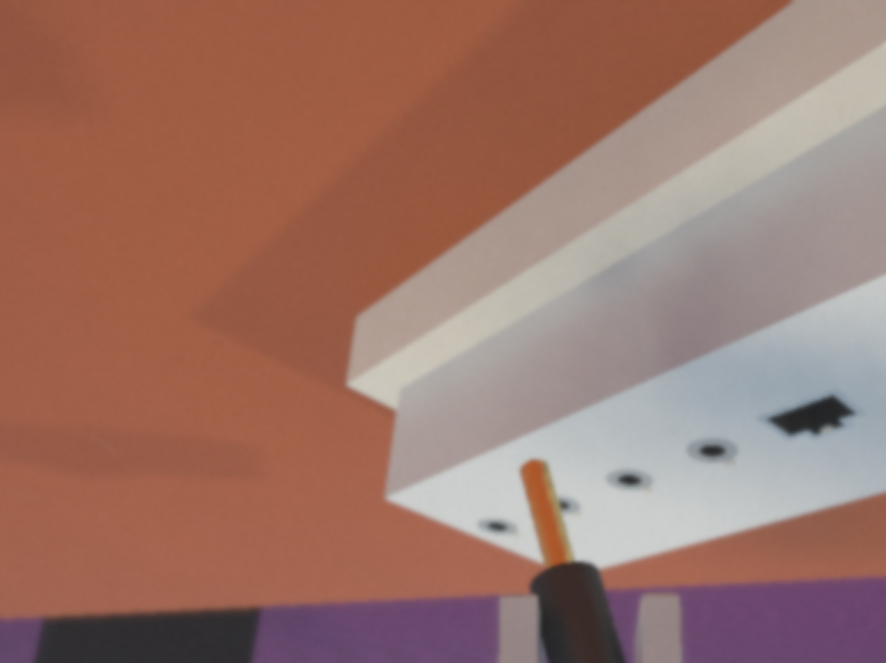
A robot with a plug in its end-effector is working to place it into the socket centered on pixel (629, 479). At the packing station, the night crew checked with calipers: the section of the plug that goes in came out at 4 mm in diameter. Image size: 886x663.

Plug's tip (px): (533, 465)
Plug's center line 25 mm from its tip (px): (577, 629)
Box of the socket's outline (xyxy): [617, 474, 641, 485]
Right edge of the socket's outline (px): (641, 481)
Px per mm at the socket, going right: 5.2
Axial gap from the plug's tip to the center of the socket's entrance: 23 mm
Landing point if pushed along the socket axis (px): (548, 312)
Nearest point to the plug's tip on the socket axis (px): (621, 594)
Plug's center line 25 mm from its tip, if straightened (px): (514, 645)
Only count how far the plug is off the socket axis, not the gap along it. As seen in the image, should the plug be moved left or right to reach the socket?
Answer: Right
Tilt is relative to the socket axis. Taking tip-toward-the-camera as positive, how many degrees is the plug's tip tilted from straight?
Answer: -10 degrees
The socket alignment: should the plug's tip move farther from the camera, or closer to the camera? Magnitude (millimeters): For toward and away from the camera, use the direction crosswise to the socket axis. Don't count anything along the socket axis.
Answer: Farther, 50 mm
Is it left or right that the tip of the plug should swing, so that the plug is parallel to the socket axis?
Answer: Right
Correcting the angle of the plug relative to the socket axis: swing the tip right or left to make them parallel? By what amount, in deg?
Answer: Right, 18°
